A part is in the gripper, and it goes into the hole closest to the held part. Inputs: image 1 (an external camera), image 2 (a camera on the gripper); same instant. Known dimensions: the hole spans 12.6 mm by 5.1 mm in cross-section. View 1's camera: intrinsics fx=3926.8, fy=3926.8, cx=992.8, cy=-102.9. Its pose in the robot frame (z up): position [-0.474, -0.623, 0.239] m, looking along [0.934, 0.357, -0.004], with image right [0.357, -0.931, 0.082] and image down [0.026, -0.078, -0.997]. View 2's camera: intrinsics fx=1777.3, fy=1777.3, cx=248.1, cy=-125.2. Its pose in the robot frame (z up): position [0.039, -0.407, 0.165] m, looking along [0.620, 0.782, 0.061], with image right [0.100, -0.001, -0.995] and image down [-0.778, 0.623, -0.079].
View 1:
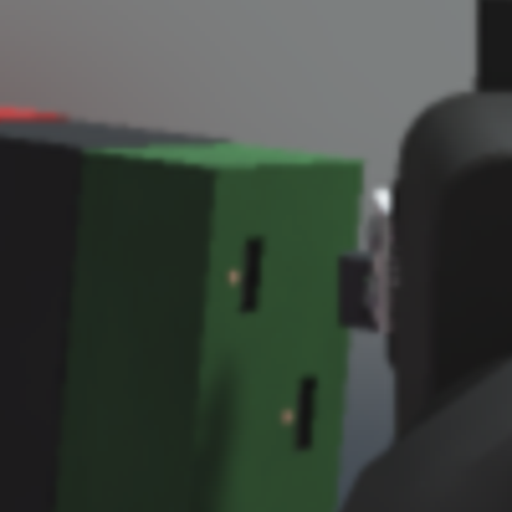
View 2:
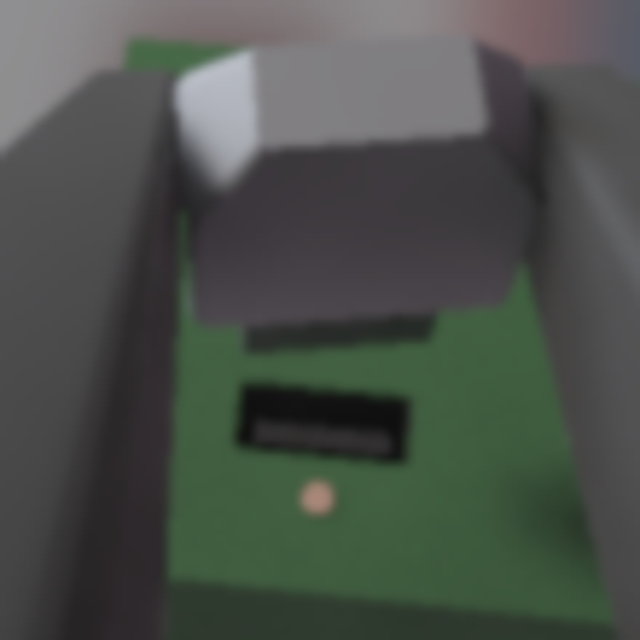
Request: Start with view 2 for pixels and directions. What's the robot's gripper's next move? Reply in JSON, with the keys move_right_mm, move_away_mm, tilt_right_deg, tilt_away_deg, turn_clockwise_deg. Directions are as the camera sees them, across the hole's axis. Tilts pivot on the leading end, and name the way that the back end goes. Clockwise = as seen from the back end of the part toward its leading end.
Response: {"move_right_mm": 0.0, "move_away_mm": -1.6, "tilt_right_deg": -1, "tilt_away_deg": 1, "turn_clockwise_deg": 10}
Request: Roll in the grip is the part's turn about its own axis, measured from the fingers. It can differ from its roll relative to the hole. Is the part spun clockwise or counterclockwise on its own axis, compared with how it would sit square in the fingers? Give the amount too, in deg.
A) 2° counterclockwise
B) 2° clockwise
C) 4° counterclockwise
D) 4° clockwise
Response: C
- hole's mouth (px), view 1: (251, 275)
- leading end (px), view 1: (346, 287)
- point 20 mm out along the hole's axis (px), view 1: (351, 289)
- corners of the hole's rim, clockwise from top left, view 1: (245, 237), (263, 236), (257, 312), (238, 314)
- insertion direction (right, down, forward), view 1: [-0.89, -0.08, 0.44]
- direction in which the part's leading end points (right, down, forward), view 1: [-0.89, -0.09, 0.45]
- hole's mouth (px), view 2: (323, 422)
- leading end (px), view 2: (333, 315)
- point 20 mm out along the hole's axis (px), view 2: (332, 328)
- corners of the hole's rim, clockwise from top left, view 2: (239, 378), (413, 395), (409, 467), (232, 449)
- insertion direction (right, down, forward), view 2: [0.01, 0.55, 0.84]
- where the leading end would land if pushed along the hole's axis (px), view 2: (325, 400)
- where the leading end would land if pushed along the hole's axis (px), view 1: (257, 274)
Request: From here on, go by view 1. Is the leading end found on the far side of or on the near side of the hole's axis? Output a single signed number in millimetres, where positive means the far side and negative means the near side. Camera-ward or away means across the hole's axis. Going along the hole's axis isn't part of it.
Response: 2
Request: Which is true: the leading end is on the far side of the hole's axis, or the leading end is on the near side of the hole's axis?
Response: far side
